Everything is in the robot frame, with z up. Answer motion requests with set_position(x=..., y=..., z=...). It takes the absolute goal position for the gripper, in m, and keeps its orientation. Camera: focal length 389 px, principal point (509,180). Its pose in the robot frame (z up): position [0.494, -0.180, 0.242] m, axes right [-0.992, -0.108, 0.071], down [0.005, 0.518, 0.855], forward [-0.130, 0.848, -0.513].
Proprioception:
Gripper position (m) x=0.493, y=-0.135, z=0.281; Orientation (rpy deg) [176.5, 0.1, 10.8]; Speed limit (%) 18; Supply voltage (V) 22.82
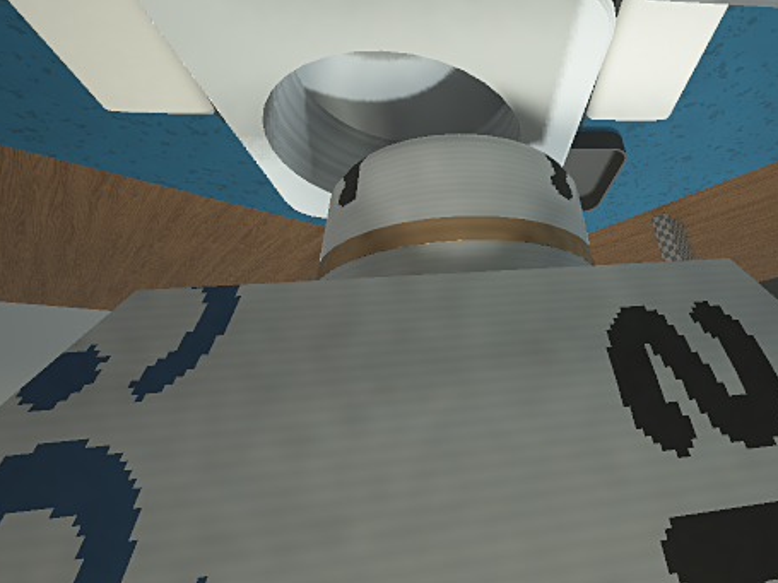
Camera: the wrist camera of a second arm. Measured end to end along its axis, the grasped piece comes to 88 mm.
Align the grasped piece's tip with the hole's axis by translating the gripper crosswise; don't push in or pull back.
set_position(x=0.501, y=-0.135, z=0.281)
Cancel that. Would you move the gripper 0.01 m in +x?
set_position(x=0.503, y=-0.135, z=0.281)
